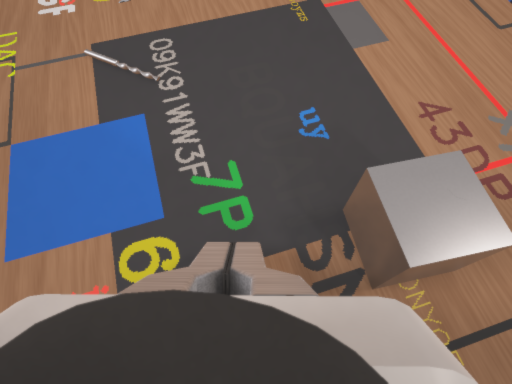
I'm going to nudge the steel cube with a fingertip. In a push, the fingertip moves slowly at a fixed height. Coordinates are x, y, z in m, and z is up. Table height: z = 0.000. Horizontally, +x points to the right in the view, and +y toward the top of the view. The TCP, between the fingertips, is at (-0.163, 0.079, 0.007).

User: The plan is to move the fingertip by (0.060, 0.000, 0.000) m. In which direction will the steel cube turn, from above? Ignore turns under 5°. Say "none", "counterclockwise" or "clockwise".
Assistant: counterclockwise
